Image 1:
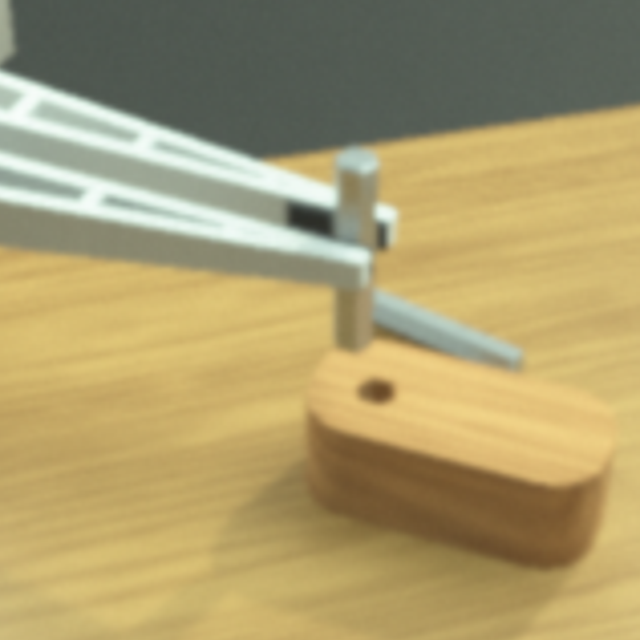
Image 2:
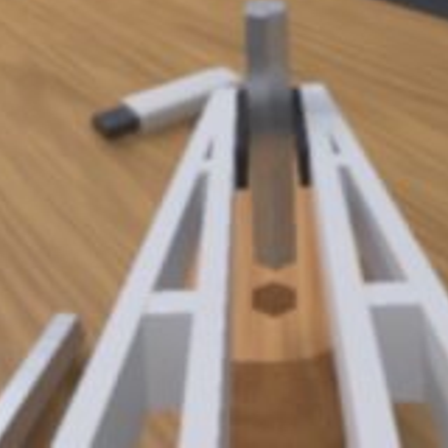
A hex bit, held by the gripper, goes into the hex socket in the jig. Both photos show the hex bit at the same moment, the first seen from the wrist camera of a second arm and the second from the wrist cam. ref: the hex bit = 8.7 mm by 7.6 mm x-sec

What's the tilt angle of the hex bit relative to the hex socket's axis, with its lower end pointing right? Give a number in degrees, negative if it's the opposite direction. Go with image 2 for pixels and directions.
-1

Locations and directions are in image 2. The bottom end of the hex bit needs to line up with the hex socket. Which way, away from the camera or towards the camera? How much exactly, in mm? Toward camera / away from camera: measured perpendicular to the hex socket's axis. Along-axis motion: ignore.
Away, 5.5 mm

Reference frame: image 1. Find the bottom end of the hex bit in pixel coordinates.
[352, 343]

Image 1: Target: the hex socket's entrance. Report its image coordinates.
[376, 391]

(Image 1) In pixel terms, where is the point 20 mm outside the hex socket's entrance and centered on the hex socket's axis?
[379, 314]

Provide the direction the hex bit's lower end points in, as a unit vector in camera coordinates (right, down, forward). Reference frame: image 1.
[-0.03, 0.78, 0.63]

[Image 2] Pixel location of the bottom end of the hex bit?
[275, 256]

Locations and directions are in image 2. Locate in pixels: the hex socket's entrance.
[274, 298]

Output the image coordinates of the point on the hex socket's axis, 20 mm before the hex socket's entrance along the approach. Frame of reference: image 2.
[269, 189]

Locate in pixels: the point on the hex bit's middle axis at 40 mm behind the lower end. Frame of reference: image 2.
[266, 28]

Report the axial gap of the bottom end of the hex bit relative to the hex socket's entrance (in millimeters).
11.4 mm

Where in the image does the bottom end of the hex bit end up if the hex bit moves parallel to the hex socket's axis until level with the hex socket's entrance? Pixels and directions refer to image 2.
[278, 321]

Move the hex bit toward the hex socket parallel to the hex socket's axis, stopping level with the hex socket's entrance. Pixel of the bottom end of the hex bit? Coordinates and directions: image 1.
[350, 386]
